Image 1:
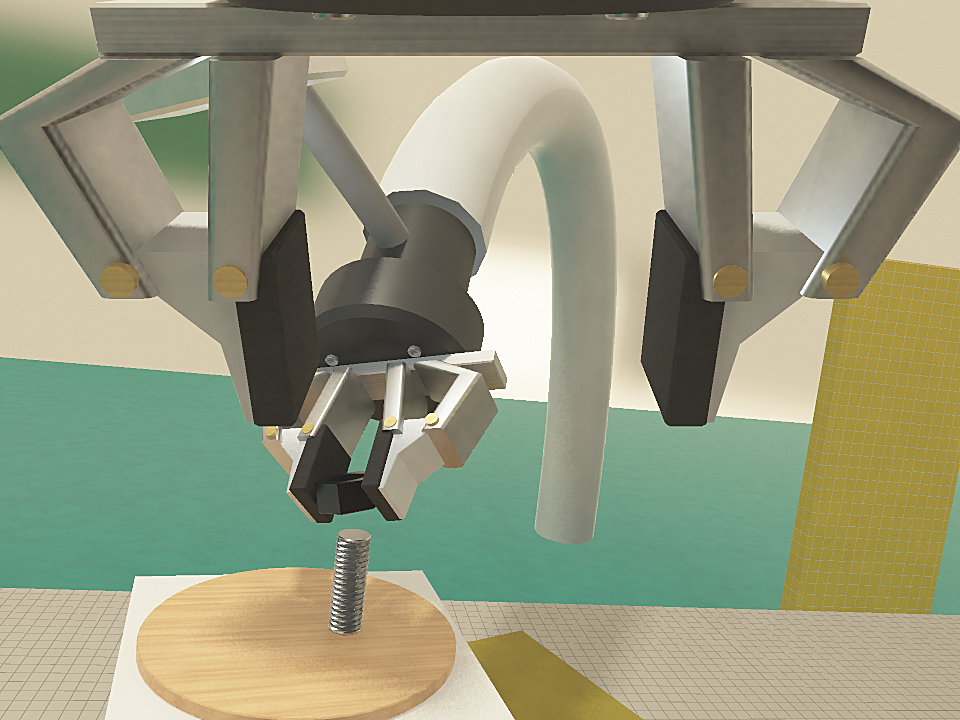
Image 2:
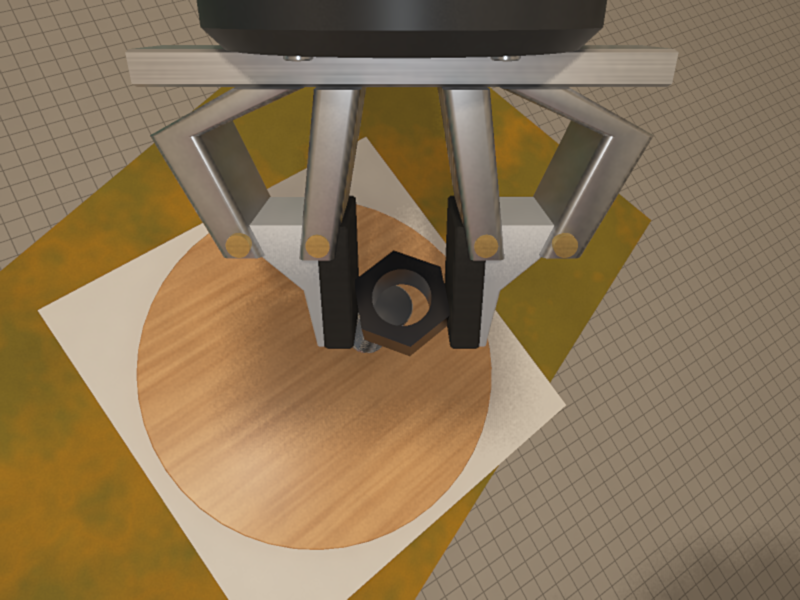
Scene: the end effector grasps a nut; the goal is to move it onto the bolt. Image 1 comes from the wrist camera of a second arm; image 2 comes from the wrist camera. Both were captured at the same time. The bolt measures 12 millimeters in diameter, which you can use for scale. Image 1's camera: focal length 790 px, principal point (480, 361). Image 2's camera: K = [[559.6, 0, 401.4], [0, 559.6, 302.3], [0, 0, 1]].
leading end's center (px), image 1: (351, 507)
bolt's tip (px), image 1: (354, 534)
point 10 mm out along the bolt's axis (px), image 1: (357, 506)
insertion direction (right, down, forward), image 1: [-0.12, 0.99, 0.13]
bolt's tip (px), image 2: (391, 305)
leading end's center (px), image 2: (401, 310)
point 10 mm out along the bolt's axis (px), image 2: (400, 293)
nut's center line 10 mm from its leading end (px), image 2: (401, 297)
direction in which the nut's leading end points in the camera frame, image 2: [0.00, 0.29, 0.96]
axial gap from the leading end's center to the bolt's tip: 11 mm
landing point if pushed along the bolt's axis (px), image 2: (391, 321)
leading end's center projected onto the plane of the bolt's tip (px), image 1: (348, 538)
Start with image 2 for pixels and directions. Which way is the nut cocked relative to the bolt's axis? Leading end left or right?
right
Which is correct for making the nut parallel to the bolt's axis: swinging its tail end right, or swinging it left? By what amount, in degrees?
right, 14°
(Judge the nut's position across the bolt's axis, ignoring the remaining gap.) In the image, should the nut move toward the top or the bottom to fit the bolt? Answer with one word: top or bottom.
top
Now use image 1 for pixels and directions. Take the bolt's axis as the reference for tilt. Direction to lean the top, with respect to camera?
Toward the camera.
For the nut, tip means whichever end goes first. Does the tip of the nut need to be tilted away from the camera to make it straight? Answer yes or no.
yes
